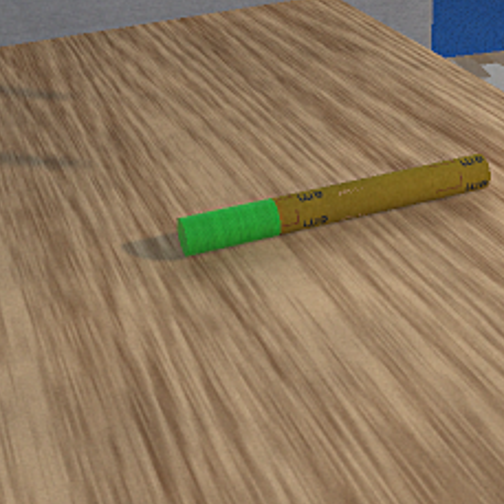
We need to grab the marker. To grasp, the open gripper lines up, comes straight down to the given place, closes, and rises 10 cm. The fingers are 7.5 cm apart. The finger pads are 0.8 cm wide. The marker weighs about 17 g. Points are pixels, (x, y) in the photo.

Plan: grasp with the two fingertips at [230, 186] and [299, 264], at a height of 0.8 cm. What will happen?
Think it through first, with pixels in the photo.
Way in: clear.
The fingers overlap it by 0.8 cm from their tips.
Width at the pads: 1.5 cm
Once gripped, the pads press on it about 5° from head-on.
Weight: about 17 g
Center of mass: [338, 202], 3.6 cm horizontally from the middle of where it's gripped
The pads can hold that.
Answer: It's held firmly, and lifts cleanly.
